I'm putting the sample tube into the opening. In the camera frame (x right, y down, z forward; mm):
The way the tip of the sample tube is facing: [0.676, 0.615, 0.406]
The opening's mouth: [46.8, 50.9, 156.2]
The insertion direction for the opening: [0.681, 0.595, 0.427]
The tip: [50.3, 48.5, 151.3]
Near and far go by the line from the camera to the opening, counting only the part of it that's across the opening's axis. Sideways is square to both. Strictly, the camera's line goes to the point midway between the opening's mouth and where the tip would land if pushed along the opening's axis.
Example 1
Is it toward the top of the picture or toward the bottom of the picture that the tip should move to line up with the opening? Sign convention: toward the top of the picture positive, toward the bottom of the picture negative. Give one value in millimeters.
-3.8
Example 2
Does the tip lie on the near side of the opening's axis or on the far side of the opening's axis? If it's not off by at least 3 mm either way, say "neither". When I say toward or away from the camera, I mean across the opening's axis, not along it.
near side
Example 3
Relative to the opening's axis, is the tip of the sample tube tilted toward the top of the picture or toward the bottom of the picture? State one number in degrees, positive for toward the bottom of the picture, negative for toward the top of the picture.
+1
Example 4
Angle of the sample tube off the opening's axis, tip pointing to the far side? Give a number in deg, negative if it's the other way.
-1
